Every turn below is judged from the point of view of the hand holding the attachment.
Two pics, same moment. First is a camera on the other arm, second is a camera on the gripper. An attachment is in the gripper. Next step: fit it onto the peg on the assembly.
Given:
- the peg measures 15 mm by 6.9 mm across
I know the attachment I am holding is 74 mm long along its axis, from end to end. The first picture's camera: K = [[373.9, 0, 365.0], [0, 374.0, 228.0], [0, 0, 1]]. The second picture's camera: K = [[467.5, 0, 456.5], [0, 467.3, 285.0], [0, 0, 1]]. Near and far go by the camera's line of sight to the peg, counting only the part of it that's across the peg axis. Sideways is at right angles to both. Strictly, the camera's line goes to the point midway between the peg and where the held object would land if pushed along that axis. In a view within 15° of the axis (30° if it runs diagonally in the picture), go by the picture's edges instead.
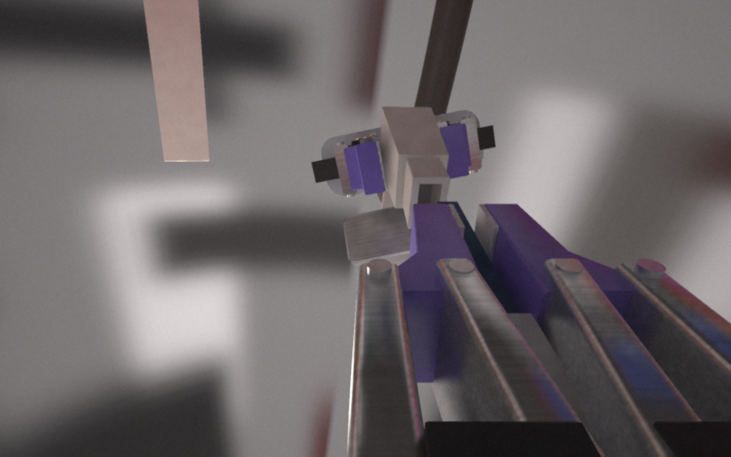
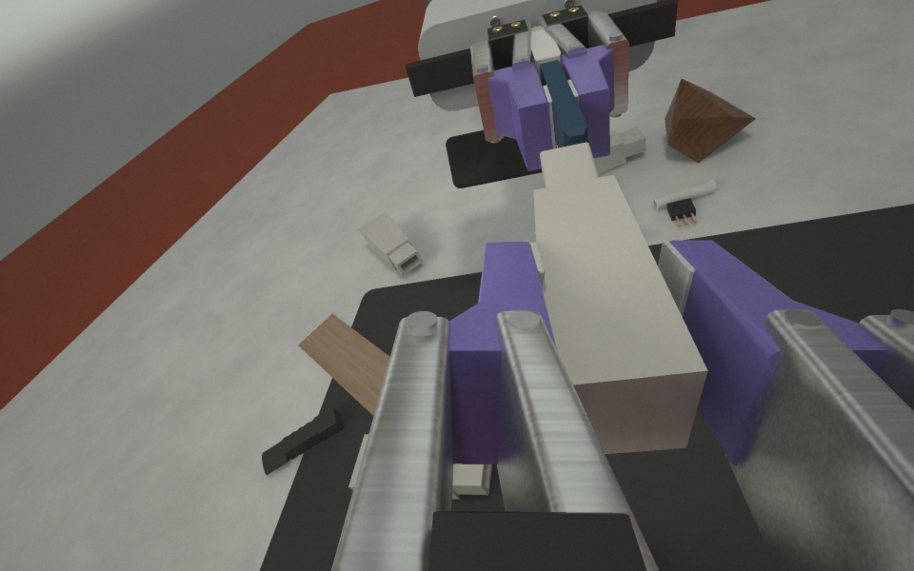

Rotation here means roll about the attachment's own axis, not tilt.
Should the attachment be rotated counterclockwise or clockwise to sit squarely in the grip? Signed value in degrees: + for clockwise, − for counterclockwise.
13

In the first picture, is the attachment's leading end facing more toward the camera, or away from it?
Toward

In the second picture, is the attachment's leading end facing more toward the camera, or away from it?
Away
